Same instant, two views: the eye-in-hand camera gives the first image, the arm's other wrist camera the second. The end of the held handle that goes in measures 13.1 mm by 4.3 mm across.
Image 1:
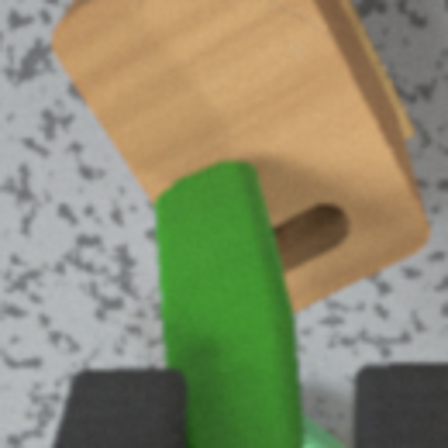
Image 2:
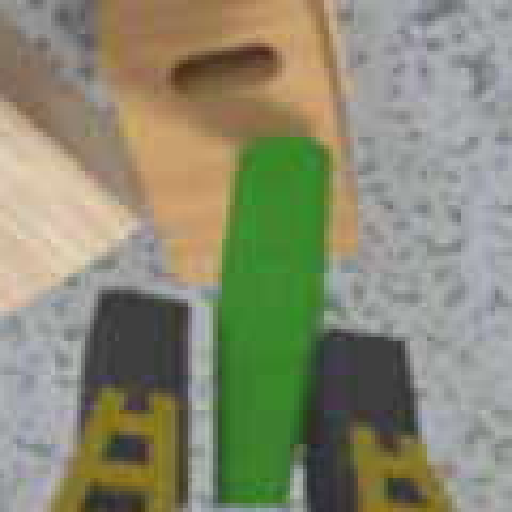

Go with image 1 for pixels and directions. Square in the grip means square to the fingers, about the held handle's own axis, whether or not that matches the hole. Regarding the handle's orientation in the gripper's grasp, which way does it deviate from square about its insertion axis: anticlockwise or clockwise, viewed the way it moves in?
Anticlockwise
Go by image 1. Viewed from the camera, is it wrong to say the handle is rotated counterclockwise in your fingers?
No
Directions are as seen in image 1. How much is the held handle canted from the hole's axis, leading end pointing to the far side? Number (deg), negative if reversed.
-2
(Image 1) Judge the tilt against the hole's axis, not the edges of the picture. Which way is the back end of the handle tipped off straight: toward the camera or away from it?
The back end is tipped away from the camera.
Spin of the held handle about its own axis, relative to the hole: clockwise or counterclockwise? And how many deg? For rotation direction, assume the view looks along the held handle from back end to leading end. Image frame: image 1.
Clockwise, 8 deg
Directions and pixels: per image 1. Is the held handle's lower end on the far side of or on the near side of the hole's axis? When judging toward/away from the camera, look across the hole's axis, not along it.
Near side
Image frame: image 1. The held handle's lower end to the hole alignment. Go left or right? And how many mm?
Right, 11 mm
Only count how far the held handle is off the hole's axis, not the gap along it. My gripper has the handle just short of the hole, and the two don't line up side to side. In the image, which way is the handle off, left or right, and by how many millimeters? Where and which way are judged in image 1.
Left, 11 mm
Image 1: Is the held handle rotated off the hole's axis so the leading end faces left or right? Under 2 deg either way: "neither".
Left
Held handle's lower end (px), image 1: (203, 178)
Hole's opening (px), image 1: (293, 243)
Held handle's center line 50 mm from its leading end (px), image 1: (242, 420)
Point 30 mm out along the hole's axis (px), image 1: (297, 364)
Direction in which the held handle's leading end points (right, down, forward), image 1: [-0.11, -0.60, 0.79]
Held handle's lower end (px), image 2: (285, 142)
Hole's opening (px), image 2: (225, 70)
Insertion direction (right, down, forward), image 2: [-0.02, -0.70, 0.71]
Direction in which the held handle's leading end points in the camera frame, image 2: [0.08, -0.64, 0.76]
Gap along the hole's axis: 1 mm
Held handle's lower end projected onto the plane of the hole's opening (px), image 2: (285, 140)
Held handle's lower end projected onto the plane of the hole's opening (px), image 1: (204, 177)
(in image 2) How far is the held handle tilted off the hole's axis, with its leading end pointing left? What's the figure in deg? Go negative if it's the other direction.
-6
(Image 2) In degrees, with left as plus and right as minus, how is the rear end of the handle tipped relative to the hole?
+6°
